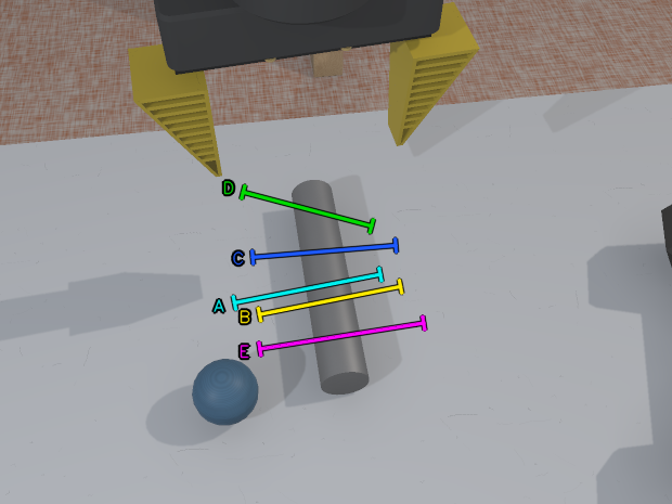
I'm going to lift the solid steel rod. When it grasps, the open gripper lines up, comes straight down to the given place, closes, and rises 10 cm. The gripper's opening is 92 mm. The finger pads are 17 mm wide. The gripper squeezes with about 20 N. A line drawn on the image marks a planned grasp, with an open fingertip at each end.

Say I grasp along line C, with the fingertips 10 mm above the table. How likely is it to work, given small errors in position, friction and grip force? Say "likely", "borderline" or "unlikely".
likely
